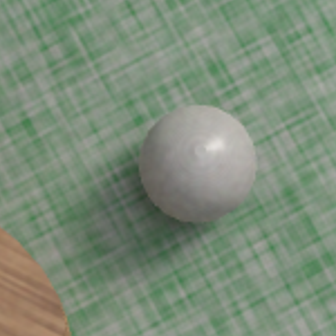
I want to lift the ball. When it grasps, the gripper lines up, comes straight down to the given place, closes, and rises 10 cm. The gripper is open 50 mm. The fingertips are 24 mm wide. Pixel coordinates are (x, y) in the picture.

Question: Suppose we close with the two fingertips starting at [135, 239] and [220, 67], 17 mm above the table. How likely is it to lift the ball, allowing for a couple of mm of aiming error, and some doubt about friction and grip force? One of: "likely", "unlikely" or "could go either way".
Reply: likely
